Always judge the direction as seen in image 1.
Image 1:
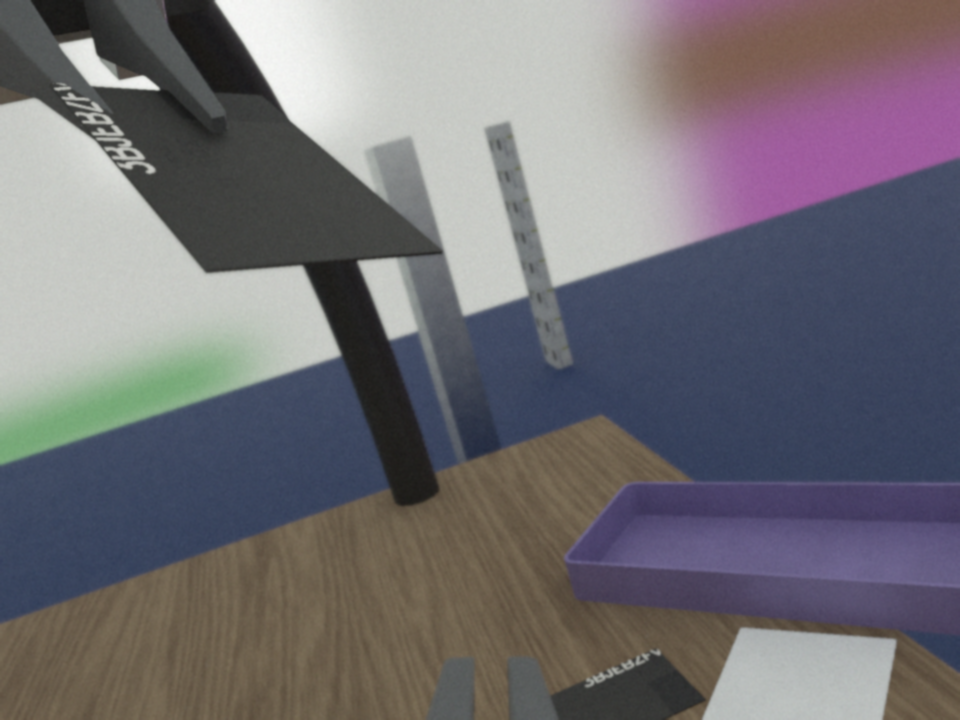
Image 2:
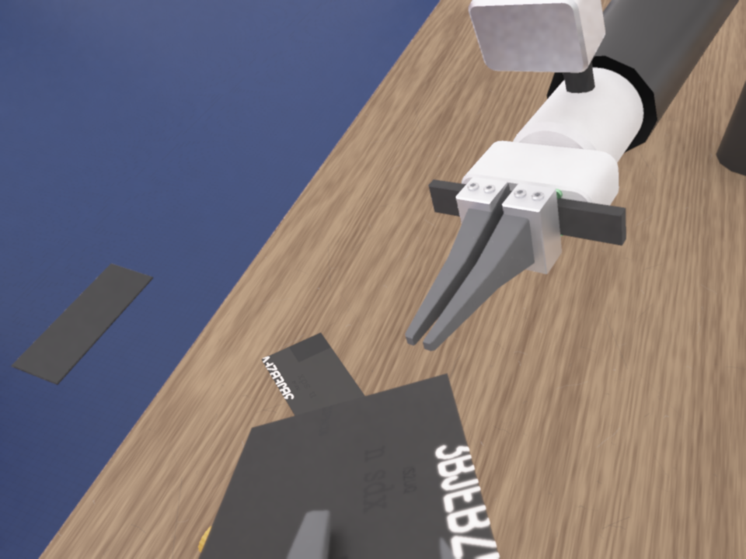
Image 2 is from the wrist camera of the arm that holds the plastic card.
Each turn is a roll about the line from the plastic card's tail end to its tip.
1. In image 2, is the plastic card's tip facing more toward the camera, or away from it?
away
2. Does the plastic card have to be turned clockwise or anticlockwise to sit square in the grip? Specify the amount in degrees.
16 deg anticlockwise
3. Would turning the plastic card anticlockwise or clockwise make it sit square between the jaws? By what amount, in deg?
16 deg anticlockwise
